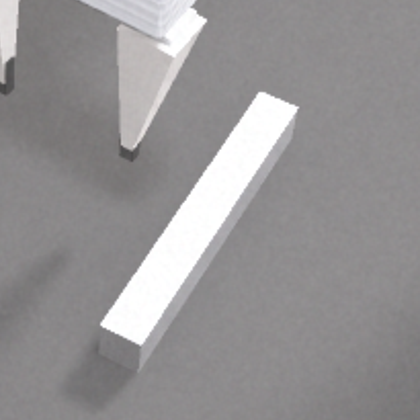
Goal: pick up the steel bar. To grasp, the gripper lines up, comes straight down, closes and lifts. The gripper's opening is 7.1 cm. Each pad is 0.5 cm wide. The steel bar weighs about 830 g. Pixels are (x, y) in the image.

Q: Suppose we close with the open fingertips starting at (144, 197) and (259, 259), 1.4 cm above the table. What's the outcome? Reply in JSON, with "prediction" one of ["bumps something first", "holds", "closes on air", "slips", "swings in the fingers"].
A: {"prediction": "holds"}
